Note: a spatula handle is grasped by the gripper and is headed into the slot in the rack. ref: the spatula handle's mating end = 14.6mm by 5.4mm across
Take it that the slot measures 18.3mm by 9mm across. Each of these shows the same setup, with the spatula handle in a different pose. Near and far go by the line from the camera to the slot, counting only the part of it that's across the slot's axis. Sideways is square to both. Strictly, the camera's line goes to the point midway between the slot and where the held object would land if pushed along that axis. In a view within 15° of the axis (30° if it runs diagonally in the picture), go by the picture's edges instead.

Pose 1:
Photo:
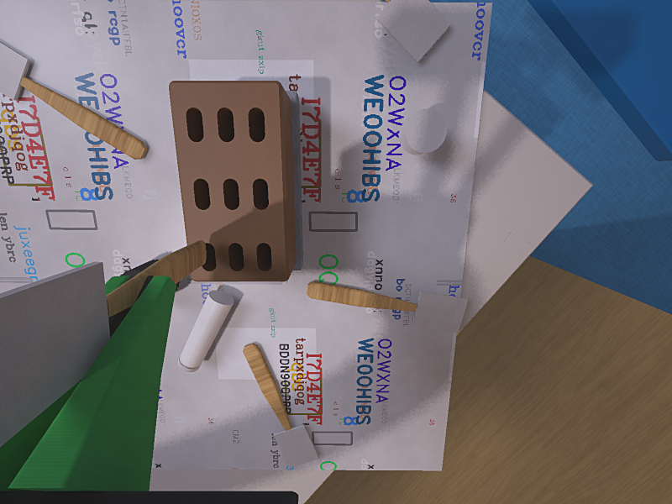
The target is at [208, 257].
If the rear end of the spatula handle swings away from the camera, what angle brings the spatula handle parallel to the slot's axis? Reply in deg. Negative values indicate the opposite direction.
+5
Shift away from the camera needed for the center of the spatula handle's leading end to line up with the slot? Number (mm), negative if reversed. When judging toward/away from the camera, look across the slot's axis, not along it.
+3
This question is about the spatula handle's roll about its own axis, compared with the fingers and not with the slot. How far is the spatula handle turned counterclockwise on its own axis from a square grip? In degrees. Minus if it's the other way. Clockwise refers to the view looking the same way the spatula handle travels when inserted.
-3
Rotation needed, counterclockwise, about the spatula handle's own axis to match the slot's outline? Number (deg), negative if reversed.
+3
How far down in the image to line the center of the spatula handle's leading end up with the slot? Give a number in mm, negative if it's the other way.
+5
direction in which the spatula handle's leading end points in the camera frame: [-0.08, -0.20, 0.98]

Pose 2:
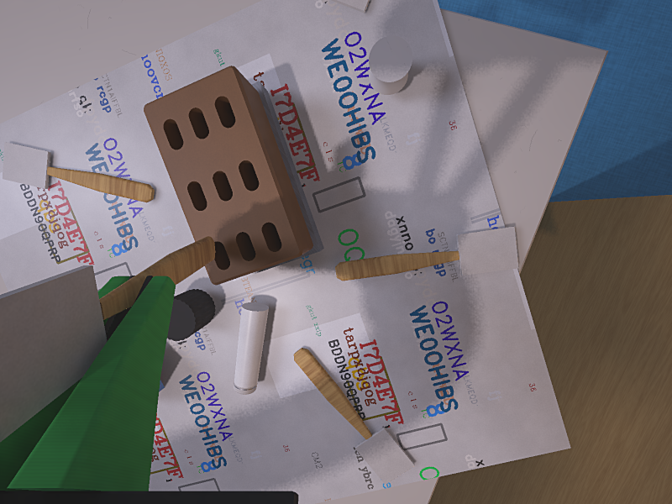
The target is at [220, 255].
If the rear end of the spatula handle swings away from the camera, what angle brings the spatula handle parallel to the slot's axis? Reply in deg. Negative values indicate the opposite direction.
+4
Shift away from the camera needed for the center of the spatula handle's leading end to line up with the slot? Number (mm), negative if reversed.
-1
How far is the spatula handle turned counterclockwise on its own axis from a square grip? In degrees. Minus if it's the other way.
0
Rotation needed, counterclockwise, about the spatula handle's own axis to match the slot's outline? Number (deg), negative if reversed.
+20
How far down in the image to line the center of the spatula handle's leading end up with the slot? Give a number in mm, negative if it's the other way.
+6
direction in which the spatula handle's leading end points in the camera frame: [0.00, -0.23, 0.97]

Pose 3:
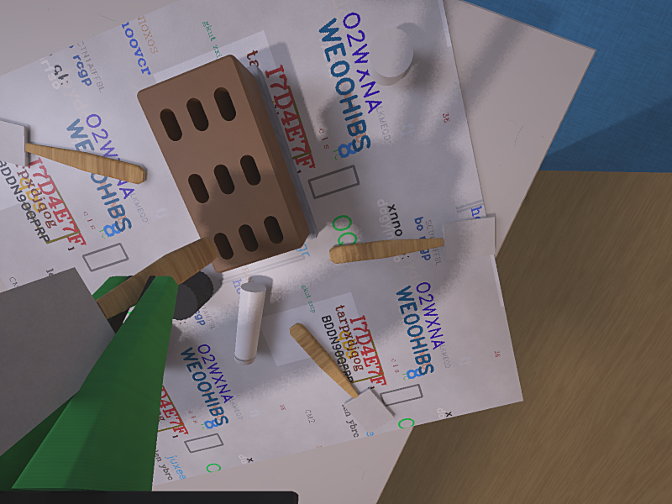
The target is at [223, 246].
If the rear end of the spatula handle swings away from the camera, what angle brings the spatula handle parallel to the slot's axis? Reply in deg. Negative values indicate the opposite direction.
+3
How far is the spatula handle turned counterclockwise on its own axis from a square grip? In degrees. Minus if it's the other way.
+21
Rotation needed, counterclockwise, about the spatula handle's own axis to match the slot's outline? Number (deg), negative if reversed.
-3
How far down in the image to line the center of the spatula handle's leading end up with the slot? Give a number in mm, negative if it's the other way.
+3
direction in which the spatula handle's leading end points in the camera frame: [0.00, -0.23, 0.97]

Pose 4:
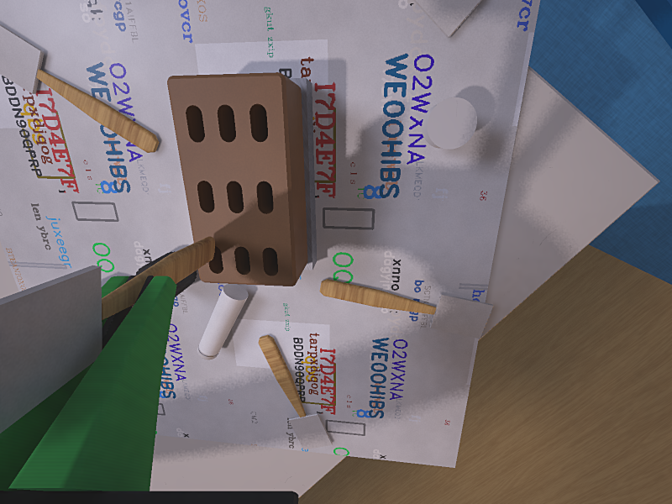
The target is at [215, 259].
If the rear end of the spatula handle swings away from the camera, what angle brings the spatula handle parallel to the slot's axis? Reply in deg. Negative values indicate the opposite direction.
+9
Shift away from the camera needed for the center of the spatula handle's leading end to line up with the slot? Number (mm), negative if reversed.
+5
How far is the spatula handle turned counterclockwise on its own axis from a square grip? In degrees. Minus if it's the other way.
-9
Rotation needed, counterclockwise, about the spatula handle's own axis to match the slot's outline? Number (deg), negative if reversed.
+9
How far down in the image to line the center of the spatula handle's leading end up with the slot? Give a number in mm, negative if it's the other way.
+7
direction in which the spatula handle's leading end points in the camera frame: [0.00, -0.23, 0.97]

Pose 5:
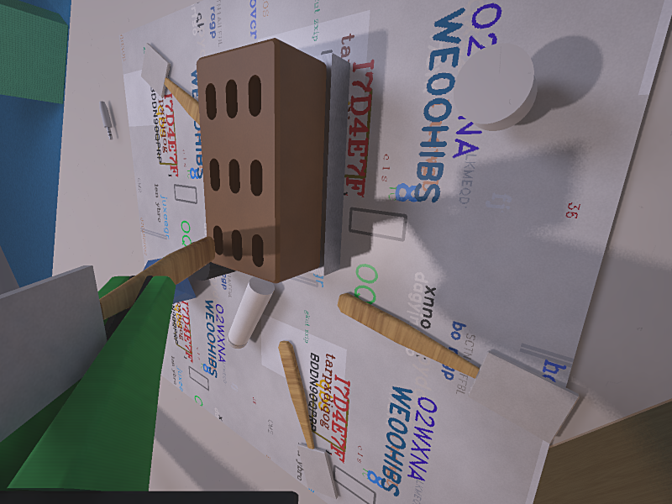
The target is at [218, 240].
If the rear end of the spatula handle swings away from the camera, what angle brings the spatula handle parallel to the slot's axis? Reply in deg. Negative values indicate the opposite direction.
+34
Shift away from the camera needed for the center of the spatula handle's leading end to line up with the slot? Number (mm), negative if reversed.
-1
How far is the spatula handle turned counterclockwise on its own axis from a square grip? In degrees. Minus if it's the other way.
0
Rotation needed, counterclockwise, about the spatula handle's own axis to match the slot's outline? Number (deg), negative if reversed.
-3
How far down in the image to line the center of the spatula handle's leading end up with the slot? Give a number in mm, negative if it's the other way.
-3
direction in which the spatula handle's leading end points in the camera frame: [0.00, -0.23, 0.97]

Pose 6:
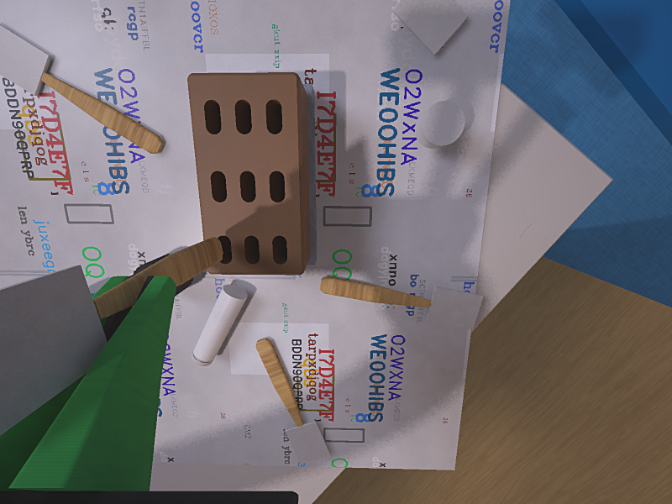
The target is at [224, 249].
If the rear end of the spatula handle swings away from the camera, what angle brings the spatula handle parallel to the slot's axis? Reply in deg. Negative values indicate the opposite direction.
-2
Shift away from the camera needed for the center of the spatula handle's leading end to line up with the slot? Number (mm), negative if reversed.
+2
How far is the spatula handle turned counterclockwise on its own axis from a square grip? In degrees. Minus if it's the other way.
+9
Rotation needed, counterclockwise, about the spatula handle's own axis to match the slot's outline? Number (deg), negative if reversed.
-9
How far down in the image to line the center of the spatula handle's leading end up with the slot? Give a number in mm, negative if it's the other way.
+3
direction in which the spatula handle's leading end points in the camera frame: [0.06, -0.23, 0.97]

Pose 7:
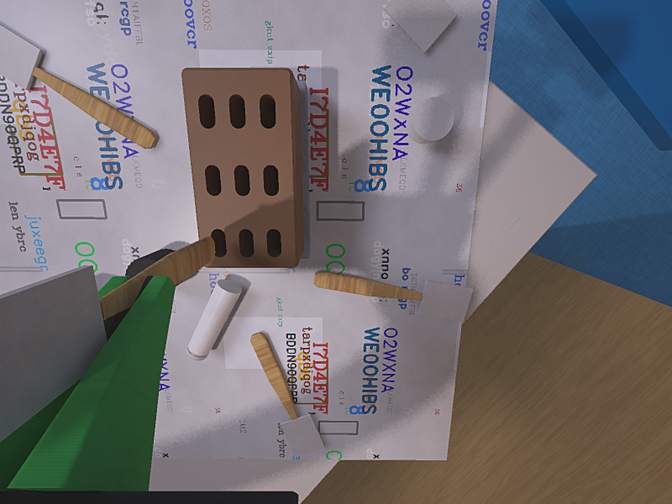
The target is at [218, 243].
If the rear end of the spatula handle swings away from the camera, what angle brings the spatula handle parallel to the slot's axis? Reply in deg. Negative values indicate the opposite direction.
0
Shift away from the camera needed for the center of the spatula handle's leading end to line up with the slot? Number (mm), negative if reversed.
0
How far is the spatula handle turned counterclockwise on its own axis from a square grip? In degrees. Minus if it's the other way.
0
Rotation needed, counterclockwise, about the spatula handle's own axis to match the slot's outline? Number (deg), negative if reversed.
0
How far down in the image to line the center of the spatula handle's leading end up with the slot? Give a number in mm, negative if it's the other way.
0
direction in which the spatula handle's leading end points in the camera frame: [0.00, -0.23, 0.97]

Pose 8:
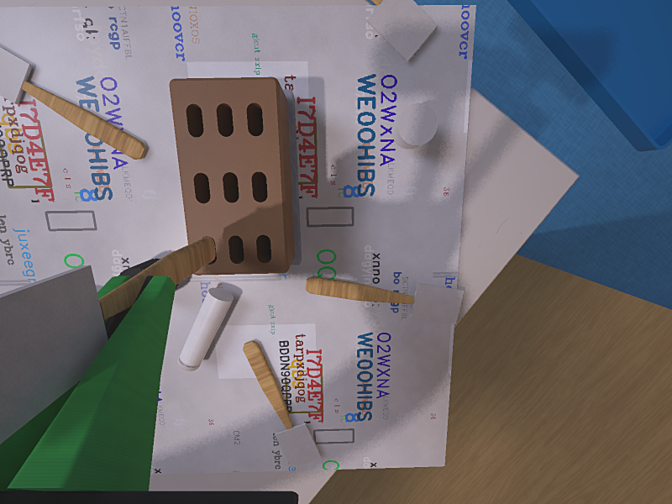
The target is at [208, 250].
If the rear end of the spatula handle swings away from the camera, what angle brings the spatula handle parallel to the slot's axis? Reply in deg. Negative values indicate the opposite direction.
-2
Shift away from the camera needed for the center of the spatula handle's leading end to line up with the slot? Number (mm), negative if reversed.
+8
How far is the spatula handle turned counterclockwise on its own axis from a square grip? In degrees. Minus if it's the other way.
+2
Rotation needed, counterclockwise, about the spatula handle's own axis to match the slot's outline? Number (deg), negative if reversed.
-1
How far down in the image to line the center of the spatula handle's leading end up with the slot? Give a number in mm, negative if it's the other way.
+1
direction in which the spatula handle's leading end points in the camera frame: [0.00, -0.23, 0.97]
